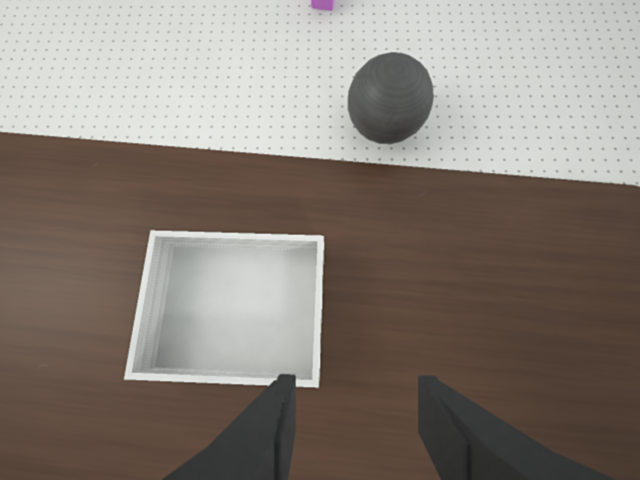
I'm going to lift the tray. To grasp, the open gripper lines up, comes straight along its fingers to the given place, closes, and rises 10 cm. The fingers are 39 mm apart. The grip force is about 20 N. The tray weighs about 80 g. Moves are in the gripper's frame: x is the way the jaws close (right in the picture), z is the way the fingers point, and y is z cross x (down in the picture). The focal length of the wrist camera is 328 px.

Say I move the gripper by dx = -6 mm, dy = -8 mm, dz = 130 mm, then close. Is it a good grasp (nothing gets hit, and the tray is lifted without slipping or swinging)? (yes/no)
yes

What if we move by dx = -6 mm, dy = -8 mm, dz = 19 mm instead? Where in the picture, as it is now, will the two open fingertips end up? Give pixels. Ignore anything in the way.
[285, 357] and [388, 358]

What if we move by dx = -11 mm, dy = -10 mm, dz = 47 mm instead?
[281, 331] and [365, 331]
